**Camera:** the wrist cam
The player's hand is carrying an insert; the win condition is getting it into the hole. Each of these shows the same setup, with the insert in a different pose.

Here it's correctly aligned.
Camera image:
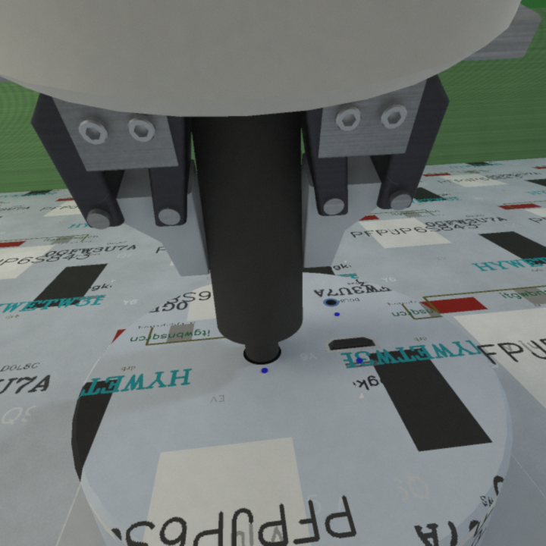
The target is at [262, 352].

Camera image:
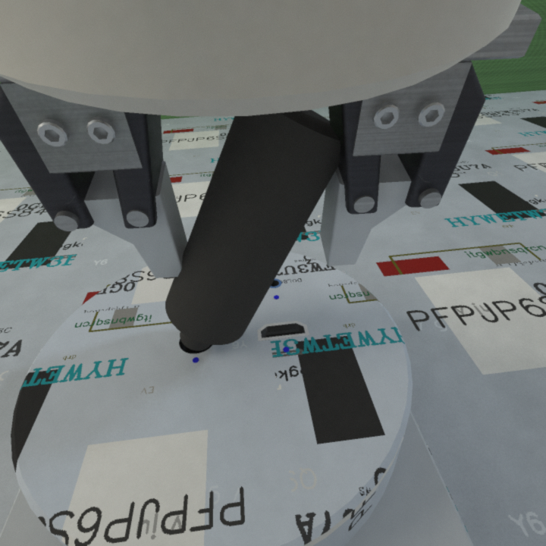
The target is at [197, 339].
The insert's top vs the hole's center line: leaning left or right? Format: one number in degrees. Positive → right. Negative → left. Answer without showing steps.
26

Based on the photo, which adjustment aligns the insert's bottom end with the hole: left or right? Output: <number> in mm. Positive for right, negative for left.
0.6

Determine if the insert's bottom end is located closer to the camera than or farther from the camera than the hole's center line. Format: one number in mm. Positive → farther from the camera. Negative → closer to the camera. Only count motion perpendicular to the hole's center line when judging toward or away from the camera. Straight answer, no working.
-2.4

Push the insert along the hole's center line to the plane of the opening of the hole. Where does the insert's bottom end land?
[196, 345]

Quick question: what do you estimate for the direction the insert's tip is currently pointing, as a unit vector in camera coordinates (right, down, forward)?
[-0.42, 0.75, 0.51]

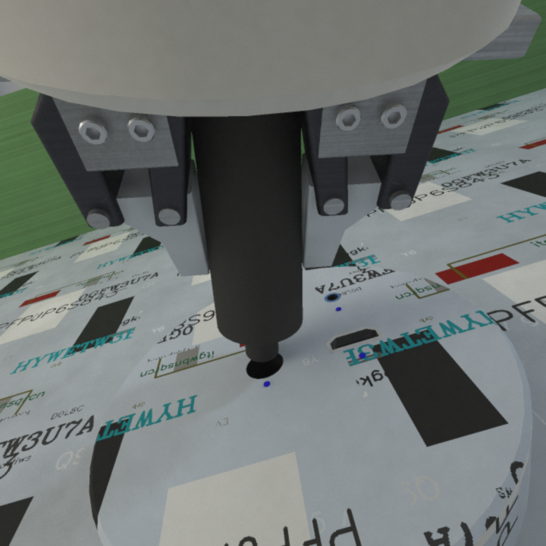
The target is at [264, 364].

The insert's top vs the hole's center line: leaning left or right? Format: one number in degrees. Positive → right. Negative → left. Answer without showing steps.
13

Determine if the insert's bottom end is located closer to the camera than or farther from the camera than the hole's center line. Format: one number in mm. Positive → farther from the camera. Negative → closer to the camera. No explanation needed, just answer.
3.3

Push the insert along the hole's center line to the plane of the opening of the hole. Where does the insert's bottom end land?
[264, 357]

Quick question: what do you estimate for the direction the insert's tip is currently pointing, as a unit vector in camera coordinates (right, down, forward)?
[0.04, 0.90, 0.44]

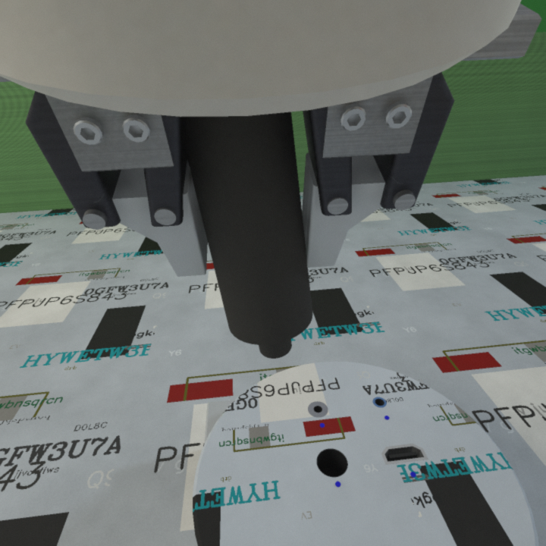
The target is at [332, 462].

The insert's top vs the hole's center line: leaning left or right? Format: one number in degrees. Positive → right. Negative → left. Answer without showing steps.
-6

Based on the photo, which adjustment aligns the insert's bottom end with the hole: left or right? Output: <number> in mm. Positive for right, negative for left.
19.8

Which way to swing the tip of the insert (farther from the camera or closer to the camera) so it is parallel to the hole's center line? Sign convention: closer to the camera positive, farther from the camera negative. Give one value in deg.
1

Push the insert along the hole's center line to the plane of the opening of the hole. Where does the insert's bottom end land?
[281, 461]

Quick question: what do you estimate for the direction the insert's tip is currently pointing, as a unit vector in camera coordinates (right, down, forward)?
[0.14, 0.87, 0.48]

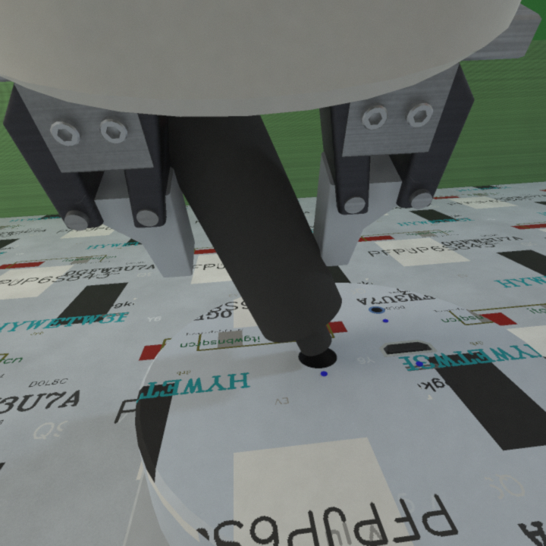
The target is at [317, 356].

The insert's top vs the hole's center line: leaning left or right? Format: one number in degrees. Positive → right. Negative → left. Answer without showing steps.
-22

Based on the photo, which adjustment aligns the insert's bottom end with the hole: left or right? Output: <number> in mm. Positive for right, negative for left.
0.3

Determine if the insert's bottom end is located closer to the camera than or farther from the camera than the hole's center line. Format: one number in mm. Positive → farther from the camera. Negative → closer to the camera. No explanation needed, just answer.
0.4

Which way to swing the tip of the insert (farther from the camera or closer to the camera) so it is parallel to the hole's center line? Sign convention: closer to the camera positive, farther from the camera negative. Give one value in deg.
4

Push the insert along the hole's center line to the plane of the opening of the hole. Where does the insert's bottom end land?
[316, 355]

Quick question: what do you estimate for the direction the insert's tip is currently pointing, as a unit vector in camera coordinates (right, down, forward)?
[0.43, 0.83, 0.36]

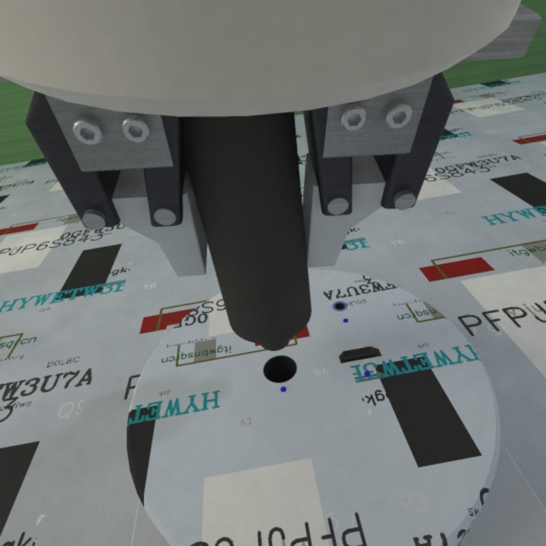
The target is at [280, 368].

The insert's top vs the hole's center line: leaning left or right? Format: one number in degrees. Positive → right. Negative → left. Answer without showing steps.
0

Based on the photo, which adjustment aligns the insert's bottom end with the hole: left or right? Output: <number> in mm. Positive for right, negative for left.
-0.1

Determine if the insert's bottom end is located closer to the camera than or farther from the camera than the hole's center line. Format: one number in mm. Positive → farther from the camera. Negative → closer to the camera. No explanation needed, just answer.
0.2

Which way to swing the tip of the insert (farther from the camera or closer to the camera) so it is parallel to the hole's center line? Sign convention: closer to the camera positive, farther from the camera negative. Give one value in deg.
0

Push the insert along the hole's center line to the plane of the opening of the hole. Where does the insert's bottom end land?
[280, 368]

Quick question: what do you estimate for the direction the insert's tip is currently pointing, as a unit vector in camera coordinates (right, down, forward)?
[0.13, 0.80, 0.59]
